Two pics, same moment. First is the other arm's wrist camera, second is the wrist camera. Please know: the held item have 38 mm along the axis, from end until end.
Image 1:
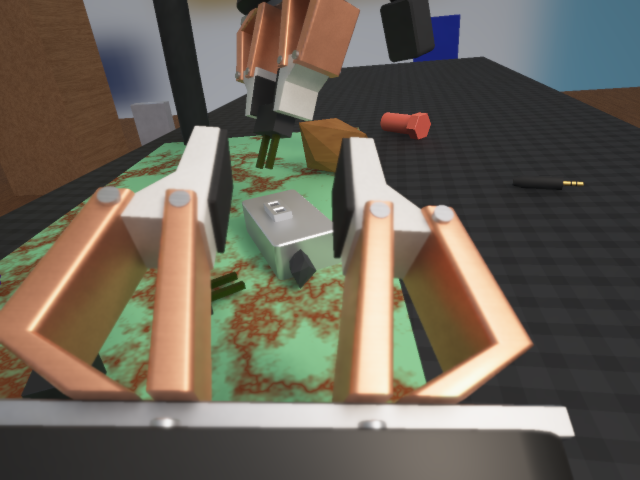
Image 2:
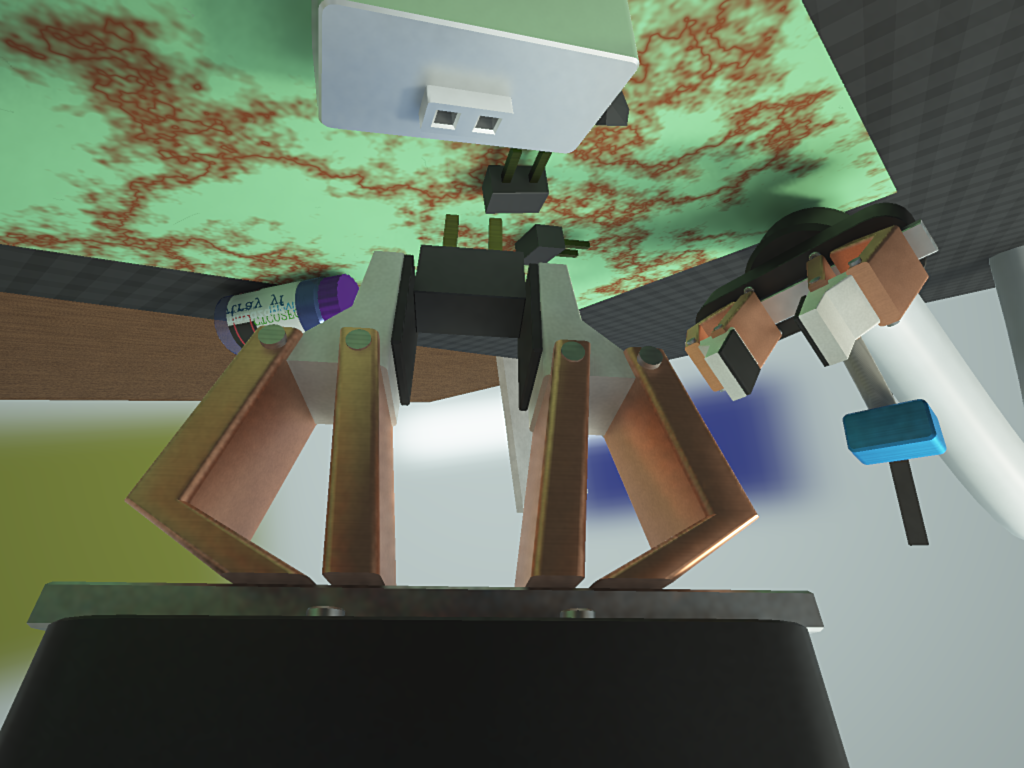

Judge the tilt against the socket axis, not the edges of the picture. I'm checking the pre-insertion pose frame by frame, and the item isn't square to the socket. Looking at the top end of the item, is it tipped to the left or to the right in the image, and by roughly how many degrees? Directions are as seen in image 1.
To the right, about 21.7°
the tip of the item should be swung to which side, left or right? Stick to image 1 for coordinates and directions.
right
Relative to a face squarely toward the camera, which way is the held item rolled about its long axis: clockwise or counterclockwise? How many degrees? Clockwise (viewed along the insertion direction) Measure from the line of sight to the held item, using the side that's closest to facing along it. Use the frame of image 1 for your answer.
counterclockwise, 28.4°
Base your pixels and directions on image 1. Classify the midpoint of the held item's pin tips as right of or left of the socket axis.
left
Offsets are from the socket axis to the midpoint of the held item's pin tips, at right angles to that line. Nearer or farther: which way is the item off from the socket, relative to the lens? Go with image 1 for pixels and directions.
Nearer
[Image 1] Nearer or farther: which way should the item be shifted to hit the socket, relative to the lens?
Farther
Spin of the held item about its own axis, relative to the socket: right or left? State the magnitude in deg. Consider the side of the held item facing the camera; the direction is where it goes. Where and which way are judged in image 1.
right, 12.6°
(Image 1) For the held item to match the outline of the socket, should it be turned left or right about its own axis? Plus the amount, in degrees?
left, 12.6°
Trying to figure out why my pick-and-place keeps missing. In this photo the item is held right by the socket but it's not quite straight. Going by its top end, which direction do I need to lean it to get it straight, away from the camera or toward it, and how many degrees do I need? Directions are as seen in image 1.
Toward the camera, 23.9°
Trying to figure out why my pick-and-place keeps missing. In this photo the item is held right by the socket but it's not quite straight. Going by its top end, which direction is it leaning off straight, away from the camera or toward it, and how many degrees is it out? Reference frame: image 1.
Away from the camera, 23.9°
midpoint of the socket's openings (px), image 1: [277, 206]
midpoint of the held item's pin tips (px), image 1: [263, 168]
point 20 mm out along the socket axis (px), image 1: [272, 177]
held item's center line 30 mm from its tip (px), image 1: [274, 121]
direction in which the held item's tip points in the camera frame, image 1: [-0.23, 0.97, 0.02]
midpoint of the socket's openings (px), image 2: [466, 122]
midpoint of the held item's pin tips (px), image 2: [473, 221]
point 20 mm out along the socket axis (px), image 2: [475, 189]
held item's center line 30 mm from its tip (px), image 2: [470, 292]
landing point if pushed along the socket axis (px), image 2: [462, 133]
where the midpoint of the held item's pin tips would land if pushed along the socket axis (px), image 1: [270, 208]
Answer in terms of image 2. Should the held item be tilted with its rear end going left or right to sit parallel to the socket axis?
right
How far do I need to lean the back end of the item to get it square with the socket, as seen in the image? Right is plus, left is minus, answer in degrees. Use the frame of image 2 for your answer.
5.7°
